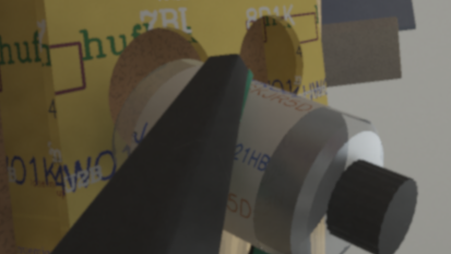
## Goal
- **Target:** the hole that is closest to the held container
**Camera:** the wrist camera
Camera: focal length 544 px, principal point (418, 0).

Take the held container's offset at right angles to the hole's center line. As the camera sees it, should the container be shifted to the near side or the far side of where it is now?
the far side

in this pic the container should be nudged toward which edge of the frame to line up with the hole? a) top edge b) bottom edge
a

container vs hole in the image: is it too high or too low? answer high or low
low

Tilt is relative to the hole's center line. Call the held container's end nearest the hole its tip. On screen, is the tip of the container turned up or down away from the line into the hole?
up
